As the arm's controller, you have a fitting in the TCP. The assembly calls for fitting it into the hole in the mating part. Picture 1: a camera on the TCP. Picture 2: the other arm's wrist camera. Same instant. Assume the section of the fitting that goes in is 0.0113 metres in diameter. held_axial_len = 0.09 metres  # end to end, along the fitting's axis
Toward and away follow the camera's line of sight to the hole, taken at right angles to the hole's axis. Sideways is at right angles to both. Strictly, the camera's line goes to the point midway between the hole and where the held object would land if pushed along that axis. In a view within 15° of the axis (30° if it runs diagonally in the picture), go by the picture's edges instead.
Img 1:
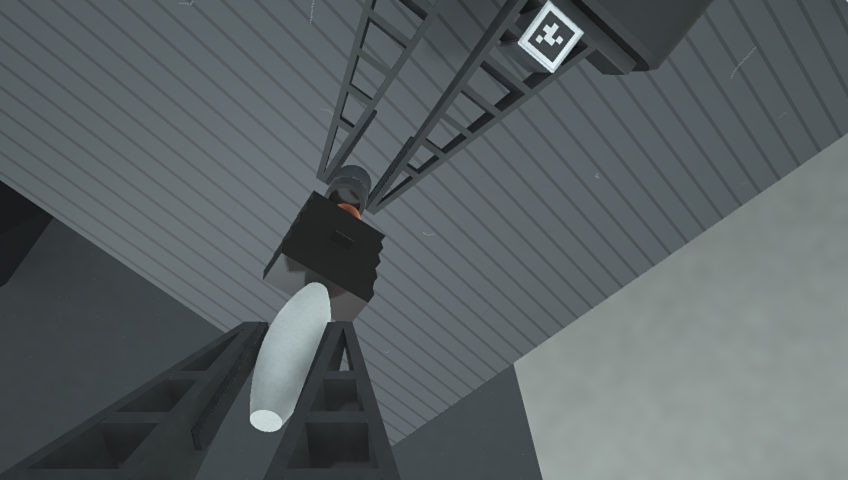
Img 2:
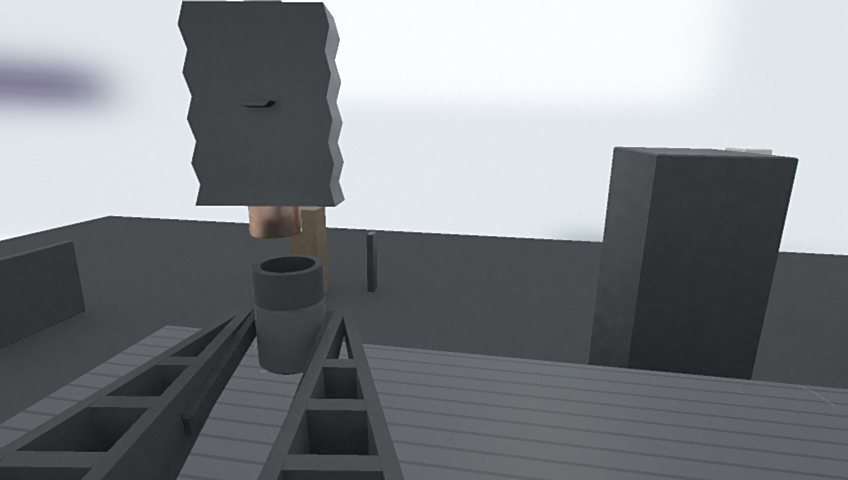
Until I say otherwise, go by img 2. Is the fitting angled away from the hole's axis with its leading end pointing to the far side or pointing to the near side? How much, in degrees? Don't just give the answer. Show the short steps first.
If it were straight, the fitting would be seen about 77° from end-on
It's seen about 79° from end-on
Its tail end leans 79 - 77 = 2° to the far side, so its leading end points to the near side
So: near side, 2°
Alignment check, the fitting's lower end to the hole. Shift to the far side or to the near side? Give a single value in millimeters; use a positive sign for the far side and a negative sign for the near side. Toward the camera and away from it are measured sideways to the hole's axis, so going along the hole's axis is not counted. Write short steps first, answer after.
Img 2: leading end at [276, 233], hole at [288, 264]
Img 1: leading end at [345, 216], hole at [344, 203]
Let g be the gap along the axis, d the offset away from img 2's camera, and s the offset to the right in img 2
s ≈ -2.1 mm
In img 2 it looks 7.1 mm out along the axis: 0.96 g + 0.3 d = 7.1
In img 1 it looks 4.5 mm out along the axis: 0.41 g + 0.91 d + 0.11 s = 4.5
Solving: g = 6.7 mm, d = 2.2 mm
So: -2.2
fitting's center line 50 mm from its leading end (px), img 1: [313, 297]
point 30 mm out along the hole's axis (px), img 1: [329, 238]
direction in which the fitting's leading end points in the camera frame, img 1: [0.02, -0.48, 0.87]
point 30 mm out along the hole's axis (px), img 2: [279, 129]
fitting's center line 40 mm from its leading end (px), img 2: [264, 46]
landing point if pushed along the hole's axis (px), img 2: [278, 262]
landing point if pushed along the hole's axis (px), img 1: [348, 209]
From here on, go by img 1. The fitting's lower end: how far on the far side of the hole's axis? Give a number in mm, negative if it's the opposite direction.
1.9
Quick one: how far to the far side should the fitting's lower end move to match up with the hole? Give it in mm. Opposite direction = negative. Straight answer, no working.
-1.9
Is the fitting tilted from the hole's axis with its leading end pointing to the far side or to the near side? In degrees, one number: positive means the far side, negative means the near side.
-3
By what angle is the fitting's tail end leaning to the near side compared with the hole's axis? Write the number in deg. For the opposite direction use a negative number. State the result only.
-3
